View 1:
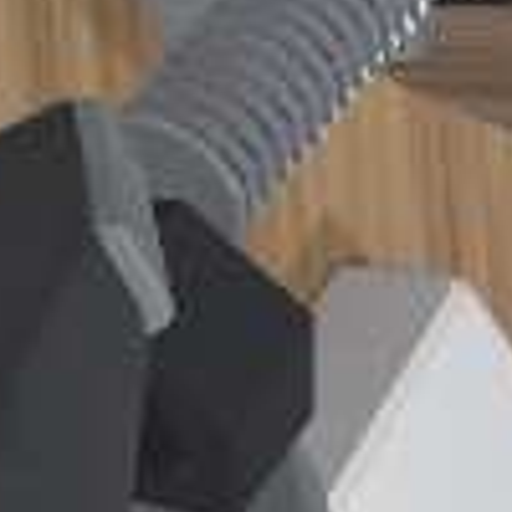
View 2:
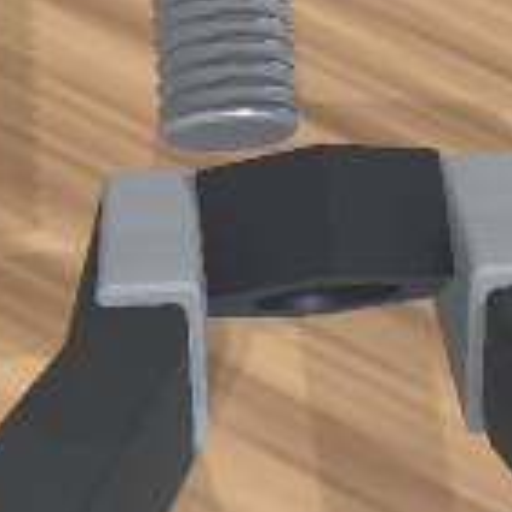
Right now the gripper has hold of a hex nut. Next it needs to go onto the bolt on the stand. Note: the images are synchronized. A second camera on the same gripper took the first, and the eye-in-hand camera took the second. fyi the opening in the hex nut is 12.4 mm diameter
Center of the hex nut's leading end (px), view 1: (191, 299)
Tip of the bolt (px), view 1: (169, 183)
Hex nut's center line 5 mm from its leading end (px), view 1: (149, 353)
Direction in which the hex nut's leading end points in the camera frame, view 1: [0.59, -0.66, 0.47]
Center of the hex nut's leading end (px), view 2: (313, 174)
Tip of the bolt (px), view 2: (229, 136)
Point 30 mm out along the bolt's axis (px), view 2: (255, 508)
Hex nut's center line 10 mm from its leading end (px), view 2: (326, 295)
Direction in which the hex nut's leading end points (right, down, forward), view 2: [-0.09, -0.95, 0.29]
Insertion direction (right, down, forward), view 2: [-0.07, -0.95, 0.29]
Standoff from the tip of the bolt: 4 mm
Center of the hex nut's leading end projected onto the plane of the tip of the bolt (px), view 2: (309, 128)
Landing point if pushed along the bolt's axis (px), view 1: (224, 259)
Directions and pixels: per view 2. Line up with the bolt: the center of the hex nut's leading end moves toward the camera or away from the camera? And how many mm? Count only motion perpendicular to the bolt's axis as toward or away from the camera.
Away, 1 mm
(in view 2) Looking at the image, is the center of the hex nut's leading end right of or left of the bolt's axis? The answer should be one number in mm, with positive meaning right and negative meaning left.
7
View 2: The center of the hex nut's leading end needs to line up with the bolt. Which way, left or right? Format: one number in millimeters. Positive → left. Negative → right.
7
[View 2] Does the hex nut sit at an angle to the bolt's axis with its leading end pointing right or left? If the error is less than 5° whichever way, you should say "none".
none
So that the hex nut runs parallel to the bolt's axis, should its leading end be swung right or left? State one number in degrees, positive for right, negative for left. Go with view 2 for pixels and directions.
1.4
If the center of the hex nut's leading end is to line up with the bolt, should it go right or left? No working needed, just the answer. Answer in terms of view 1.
Left
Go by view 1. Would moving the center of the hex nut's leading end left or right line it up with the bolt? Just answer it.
Left
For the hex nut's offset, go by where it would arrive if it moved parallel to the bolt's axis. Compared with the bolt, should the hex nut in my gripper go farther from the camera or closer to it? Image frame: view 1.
It should go closer to the camera.
